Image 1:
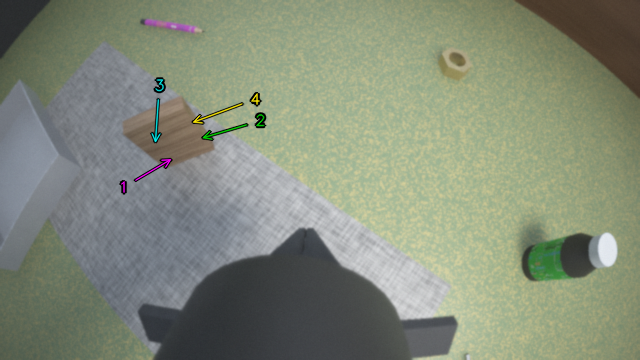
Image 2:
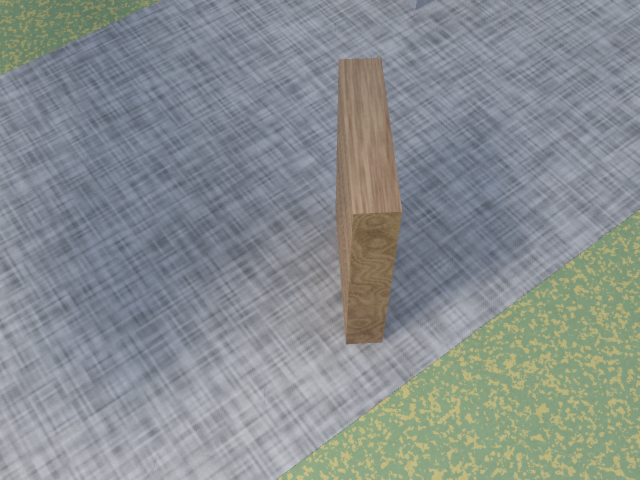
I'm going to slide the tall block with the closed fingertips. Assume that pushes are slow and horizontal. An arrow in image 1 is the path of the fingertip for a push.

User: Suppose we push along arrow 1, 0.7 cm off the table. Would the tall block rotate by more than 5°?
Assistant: No.
